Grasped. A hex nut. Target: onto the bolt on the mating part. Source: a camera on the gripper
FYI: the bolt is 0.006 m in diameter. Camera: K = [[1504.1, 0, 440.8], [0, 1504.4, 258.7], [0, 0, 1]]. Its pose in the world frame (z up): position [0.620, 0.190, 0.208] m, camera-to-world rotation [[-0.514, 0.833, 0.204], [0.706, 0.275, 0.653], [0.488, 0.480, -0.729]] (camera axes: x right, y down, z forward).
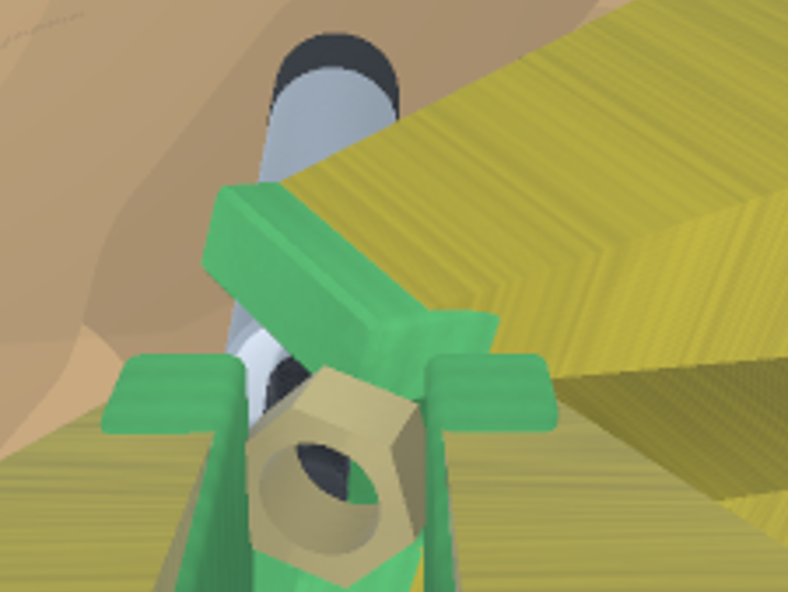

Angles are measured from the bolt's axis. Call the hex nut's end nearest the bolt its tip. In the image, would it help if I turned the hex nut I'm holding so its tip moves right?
No
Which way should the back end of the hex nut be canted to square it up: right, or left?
It should be canted right.
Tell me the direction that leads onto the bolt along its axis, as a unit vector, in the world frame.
[-0.18, 0.44, -0.88]
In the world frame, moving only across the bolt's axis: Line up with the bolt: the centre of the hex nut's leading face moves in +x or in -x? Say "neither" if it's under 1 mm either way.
+x
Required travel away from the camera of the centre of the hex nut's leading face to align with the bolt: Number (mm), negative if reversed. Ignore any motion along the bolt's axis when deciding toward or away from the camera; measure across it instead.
7.3
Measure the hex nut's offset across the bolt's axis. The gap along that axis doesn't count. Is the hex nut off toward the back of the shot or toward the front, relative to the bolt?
Toward the front
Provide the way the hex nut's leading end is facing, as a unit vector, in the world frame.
[-0.29, 0.67, -0.68]
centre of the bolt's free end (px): (300, 496)
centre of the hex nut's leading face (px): (352, 452)
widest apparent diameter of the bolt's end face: 94 px
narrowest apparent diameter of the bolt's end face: 77 px
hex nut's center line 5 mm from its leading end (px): (319, 498)
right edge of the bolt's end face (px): (348, 499)
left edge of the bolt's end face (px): (253, 494)
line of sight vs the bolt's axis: 36°
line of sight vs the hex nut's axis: 37°
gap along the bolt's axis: 5.6 mm
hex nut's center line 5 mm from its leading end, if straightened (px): (350, 505)
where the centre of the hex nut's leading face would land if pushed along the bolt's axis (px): (354, 398)
